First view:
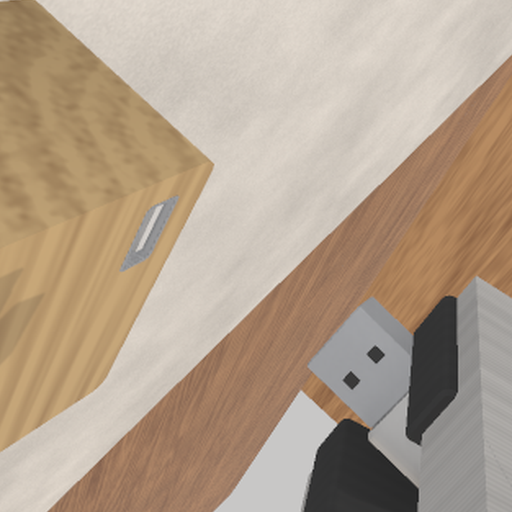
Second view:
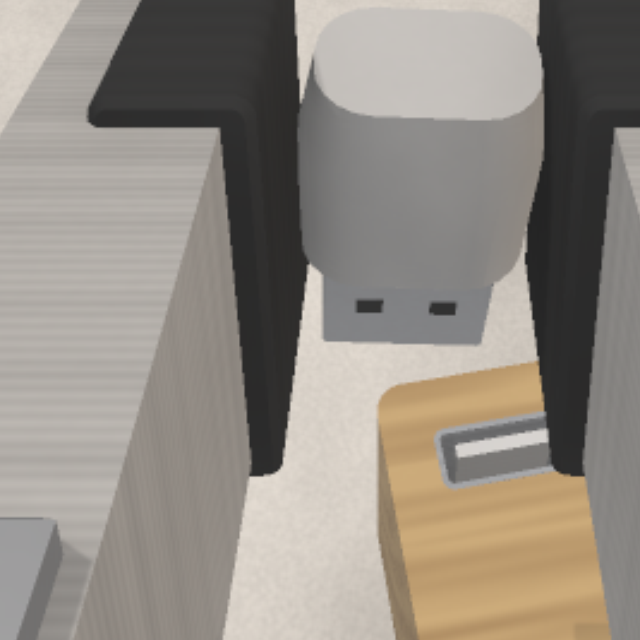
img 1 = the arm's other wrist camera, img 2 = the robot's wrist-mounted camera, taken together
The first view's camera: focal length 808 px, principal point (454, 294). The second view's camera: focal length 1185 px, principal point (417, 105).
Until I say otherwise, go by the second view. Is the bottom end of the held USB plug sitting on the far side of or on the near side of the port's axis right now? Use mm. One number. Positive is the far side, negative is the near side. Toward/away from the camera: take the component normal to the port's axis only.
-4
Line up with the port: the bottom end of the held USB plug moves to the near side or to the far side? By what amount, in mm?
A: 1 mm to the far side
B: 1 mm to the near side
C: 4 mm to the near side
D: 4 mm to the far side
D
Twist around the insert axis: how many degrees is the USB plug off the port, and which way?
11°, clockwise
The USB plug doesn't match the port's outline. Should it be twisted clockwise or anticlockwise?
anticlockwise
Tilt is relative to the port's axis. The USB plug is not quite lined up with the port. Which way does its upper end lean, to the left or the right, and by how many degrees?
To the right, 2°
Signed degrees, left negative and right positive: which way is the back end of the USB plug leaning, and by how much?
+2°
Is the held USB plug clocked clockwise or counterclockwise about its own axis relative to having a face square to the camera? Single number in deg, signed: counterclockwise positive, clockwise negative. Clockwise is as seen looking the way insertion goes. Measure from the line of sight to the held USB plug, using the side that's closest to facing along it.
5
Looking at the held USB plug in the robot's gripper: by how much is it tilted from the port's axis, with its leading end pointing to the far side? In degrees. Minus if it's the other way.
-1
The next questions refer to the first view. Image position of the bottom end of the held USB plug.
(338, 330)
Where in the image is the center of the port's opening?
(148, 234)
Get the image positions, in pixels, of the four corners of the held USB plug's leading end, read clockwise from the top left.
(358, 305), (372, 295), (320, 353), (305, 366)
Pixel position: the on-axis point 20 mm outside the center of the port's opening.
(254, 331)
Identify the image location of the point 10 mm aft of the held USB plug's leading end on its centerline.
(394, 384)
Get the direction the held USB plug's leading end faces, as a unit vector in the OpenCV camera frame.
[-0.72, -0.69, 0.01]
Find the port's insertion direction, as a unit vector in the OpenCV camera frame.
[-0.74, -0.67, 0.03]
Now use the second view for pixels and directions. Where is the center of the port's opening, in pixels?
(506, 448)
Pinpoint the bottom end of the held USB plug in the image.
(402, 318)
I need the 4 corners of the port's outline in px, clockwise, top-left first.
(438, 435), (561, 413), (575, 461), (449, 484)
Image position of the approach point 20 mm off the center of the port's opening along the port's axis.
(526, 351)
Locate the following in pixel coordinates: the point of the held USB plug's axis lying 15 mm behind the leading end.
(413, 207)
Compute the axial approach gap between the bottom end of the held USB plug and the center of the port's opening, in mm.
29
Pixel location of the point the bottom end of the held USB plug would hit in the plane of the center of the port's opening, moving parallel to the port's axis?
(397, 468)
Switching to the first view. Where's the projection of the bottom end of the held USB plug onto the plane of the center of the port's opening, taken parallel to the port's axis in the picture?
(174, 179)
